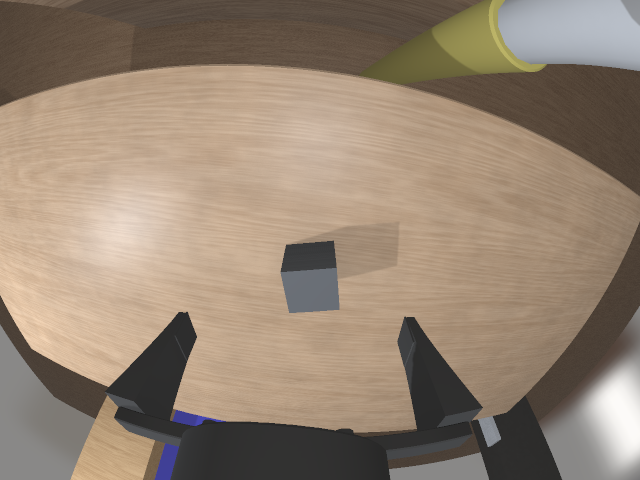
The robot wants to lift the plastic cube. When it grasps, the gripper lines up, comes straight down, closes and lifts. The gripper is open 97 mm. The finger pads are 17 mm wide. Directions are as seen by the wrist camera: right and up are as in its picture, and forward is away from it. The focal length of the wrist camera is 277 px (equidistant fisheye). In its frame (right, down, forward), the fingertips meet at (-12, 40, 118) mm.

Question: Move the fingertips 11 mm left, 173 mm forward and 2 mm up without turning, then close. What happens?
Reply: It's held firmly, and lifts cleanly.

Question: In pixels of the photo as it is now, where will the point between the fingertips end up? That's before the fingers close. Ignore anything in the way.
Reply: (298, 276)
